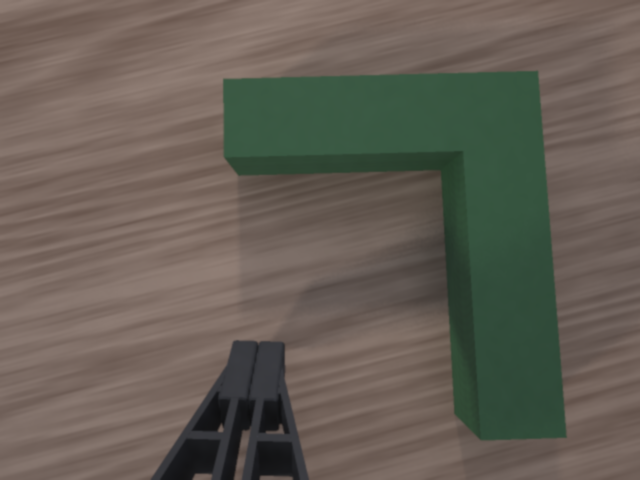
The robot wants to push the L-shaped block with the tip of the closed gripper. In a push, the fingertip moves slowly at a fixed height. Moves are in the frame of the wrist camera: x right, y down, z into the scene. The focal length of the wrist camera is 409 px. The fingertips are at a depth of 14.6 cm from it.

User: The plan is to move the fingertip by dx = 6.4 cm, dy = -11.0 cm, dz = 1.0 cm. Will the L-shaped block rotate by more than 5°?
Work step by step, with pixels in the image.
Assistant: The push goes from (259, 356) to (431, 59).
In the image, it goes mostly up.
The center of mass is at (431, 201).
The push's line passes left of the center of mass.
Pushing up, left of the center of mass, turns it clockwise.
Answer: Yes.
